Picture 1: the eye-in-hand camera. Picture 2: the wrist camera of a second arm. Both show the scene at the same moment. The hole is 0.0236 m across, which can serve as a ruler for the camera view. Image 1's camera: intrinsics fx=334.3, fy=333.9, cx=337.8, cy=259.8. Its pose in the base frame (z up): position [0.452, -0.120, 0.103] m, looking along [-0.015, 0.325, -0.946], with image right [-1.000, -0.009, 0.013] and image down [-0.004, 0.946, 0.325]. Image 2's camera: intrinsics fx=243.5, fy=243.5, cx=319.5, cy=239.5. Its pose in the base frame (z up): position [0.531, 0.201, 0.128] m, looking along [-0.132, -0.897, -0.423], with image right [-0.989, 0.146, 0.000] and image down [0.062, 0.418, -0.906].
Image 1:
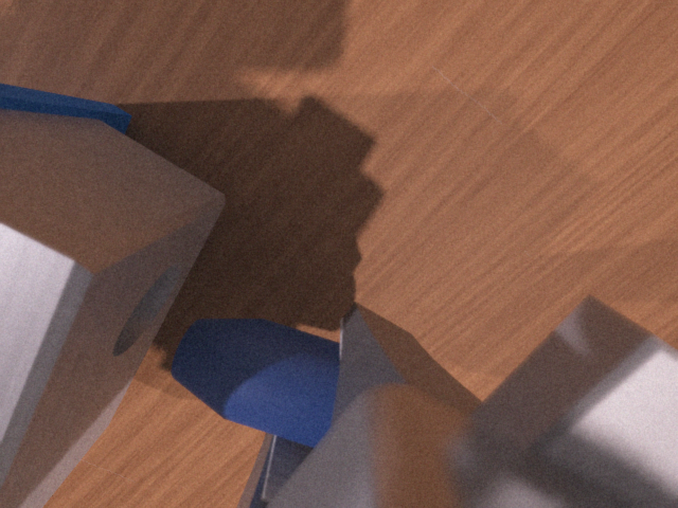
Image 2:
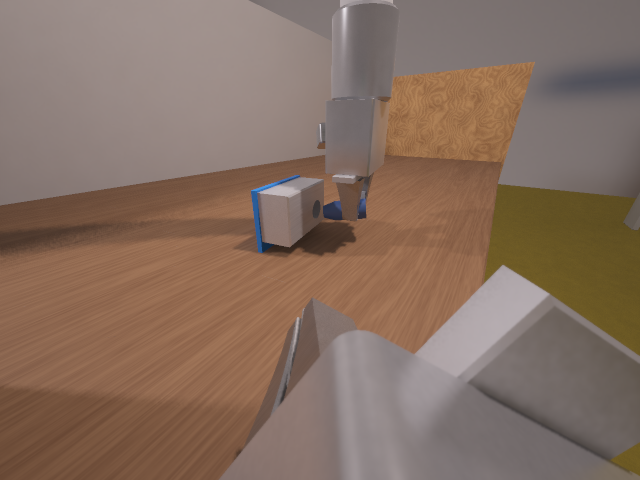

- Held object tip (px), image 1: [189, 348]
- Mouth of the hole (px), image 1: [150, 307]
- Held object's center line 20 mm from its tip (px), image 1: [270, 374]
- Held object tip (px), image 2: [323, 211]
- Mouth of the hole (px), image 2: [316, 209]
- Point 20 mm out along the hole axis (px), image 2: [331, 211]
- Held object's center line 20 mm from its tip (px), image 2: [340, 210]
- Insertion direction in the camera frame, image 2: [-0.92, -0.17, 0.36]
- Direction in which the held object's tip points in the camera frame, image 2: [-0.98, 0.06, 0.17]
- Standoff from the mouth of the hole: 11.8 mm
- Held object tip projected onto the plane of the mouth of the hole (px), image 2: [314, 210]
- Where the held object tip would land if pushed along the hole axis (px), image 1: [141, 324]
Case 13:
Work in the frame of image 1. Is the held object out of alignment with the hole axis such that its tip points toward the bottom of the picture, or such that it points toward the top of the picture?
Down
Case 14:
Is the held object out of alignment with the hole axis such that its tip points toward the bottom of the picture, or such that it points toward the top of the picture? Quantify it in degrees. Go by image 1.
8° down
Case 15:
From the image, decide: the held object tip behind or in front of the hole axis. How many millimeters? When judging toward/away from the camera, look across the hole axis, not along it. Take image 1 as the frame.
2.9 mm behind
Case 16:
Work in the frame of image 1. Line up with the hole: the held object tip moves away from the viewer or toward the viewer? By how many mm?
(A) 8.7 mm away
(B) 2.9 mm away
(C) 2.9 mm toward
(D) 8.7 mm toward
C
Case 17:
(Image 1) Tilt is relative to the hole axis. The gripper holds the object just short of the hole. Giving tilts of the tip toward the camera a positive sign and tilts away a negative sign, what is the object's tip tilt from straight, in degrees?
-16°
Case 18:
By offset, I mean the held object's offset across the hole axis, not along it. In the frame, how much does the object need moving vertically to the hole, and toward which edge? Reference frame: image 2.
1.4 mm, toward the top edge
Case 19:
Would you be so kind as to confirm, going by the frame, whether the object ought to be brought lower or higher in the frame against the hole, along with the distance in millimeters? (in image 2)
Higher, 1.4 mm
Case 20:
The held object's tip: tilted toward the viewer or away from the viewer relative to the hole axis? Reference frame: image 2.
Toward
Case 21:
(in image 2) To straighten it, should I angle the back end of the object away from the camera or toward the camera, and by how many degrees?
Toward the camera, 13 degrees
